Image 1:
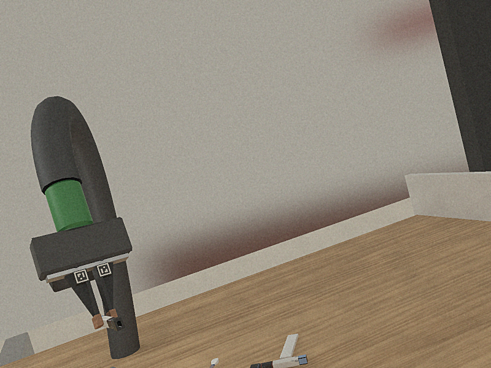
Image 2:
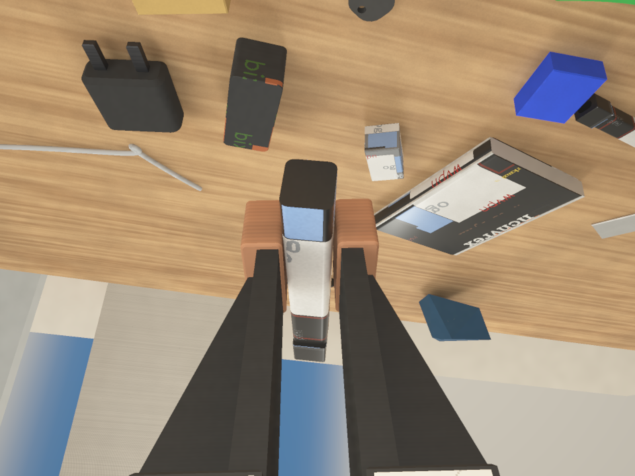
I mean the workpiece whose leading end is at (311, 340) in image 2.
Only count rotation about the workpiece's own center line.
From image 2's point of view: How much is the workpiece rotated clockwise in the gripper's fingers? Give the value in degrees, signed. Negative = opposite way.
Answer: +7

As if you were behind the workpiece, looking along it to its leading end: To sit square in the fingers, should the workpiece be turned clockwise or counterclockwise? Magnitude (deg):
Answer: Counterclockwise, 7°

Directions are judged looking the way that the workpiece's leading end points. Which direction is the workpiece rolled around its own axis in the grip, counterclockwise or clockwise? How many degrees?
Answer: Clockwise, 7°
